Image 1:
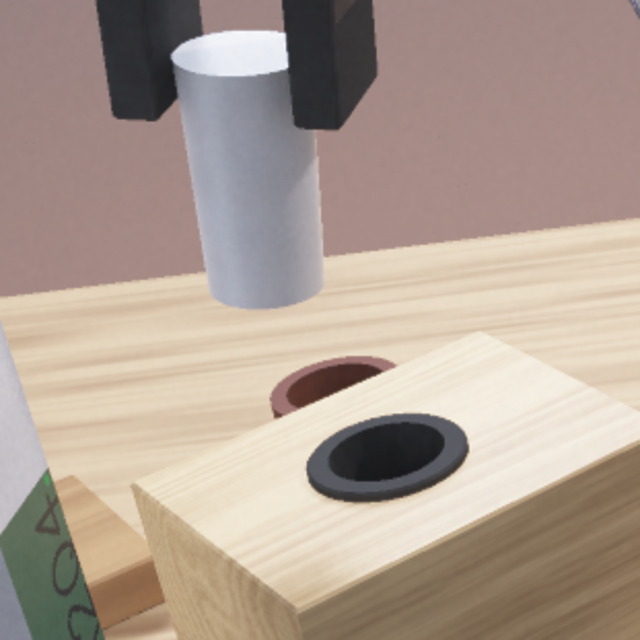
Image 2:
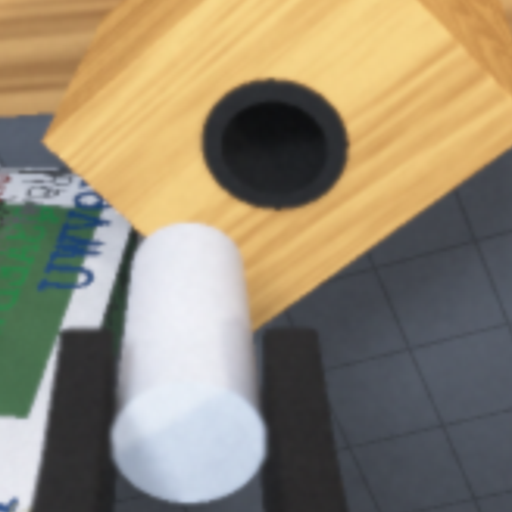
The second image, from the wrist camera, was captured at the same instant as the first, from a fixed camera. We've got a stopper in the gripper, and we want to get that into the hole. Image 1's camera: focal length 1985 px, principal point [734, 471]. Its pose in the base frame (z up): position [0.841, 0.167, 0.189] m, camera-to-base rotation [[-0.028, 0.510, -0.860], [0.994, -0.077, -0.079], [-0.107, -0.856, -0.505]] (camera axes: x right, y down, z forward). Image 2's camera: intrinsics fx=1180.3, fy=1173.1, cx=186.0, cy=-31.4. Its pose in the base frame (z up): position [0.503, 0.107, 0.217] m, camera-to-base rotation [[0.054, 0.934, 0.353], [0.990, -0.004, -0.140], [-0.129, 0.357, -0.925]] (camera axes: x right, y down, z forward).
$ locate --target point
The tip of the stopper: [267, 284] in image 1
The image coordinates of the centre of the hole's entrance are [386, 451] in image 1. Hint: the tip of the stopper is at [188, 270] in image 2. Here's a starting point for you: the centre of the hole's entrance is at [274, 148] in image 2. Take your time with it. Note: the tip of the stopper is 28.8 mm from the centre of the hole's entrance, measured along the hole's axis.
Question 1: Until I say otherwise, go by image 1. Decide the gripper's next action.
Swing the stopper's tail end 7 degrees left and 3 degrees away from the camera, pivoting on its tip. Shift the stopper 11 mm right. Then guide it straight in.
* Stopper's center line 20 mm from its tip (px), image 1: [251, 144]
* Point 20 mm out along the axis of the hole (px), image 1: [358, 326]
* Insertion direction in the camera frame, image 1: [0.11, 0.86, 0.51]
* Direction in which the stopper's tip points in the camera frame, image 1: [-0.02, 0.86, 0.52]
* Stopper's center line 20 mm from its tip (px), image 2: [188, 368]
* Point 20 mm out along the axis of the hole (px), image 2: [265, 218]
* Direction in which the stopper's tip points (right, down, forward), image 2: [0.00, -0.36, 0.93]
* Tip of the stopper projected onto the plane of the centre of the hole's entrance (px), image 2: [211, 163]
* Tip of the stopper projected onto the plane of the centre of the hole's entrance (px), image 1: [312, 467]
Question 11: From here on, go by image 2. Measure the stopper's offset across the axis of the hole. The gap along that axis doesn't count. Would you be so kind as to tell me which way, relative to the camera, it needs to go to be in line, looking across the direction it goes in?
Toward the camera
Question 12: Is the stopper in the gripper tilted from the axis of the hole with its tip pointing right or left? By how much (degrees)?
7 degrees left
